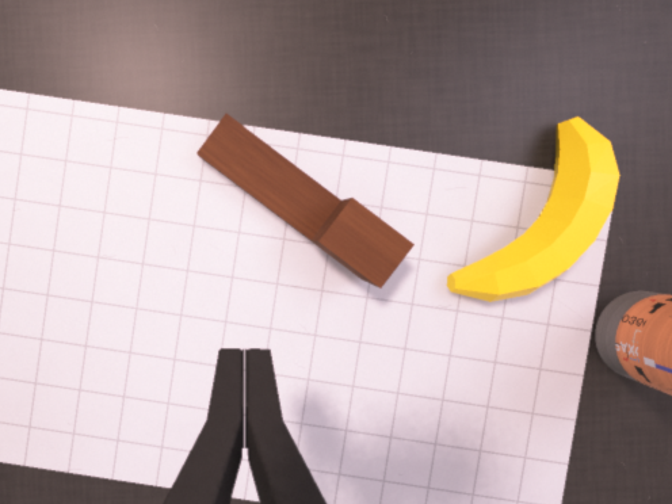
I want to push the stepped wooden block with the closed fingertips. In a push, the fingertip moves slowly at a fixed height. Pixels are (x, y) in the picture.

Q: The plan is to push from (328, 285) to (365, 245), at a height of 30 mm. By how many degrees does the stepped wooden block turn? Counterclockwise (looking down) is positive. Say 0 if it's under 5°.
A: 21
